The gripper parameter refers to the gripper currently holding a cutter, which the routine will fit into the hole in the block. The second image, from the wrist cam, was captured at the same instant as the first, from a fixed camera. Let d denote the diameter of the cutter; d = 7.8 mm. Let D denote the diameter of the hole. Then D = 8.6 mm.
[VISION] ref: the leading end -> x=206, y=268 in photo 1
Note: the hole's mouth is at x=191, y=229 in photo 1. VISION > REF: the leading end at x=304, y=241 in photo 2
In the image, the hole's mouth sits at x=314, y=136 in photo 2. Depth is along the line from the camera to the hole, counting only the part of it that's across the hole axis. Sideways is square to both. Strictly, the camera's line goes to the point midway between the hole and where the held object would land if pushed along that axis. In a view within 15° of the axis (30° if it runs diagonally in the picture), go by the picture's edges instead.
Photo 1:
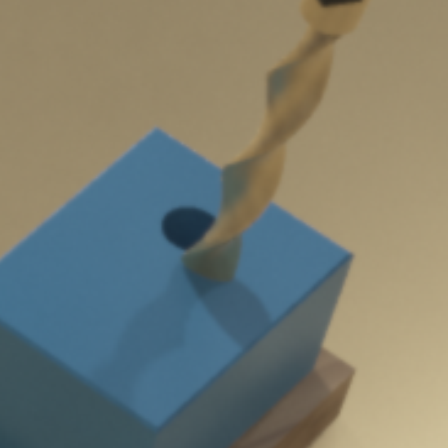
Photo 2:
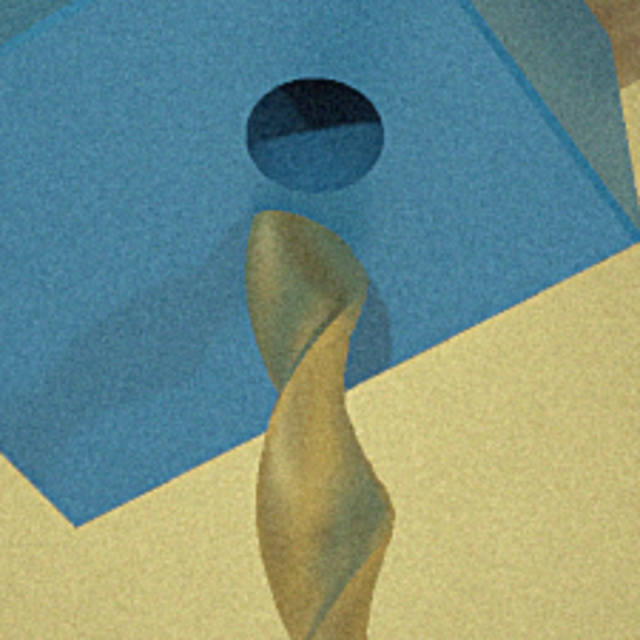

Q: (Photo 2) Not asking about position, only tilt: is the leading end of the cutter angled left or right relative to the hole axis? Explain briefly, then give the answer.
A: Leading end at x=304, y=241
30 mm back along its center line: x=332, y=604
If it were straight, that would be at x=293, y=578
The difference has a component of 40.1 px right
At about 18.81 px/mm, that's 40.1 / 18.81 = 2.1 mm
Its back end leans asin(2.1 / 30) = 4° that way, so its leading end points left
Final answer: Left

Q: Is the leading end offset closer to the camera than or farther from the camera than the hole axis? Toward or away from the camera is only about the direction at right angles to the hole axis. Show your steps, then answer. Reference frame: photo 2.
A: Photo 2: leading end at x=304, y=241, hole at x=314, y=136
Photo 1: leading end at x=206, y=268, hole at x=191, y=229
Let g be the gap along the axis, d the offset away from photo 2's camera, and s the offset to the right in photo 2
s ≈ -0.5 mm
In photo 2 it looks 6.7 mm out along the axis: 0.56 g + 0.83 d = 6.7
In photo 1 it looks -4.6 mm out along the axis: 0.69 g - 0.62 d + 0.36 s = -4.6
Solving: g = 0.5 mm, d = 7.7 mm
Final answer: Farther

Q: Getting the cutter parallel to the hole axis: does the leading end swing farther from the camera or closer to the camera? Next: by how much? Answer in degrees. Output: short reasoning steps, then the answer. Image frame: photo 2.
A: Leading end at x=304, y=241
30 mm back along its center line: x=332, y=604
If it were straight, that would be at x=293, y=578
The difference has a component of 27.6 px farther from the camera
At about 13.47 px/mm, that's 27.6 / 13.47 = 2.0 mm
Its back end leans asin(2.0 / 30) = 4° that way, so its leading end points closer to the camera
Final answer: 4° farther
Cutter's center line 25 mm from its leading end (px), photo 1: x=262, y=152
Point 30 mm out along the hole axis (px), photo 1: x=237, y=79
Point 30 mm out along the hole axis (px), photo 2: x=306, y=462
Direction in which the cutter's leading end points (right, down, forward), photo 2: [-0.06, -0.64, 0.77]
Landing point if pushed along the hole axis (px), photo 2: x=304, y=236
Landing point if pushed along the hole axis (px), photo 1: x=206, y=270

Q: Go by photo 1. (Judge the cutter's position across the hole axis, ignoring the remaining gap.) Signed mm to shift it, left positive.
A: 3.5 mm

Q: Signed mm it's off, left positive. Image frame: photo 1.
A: -3.5 mm
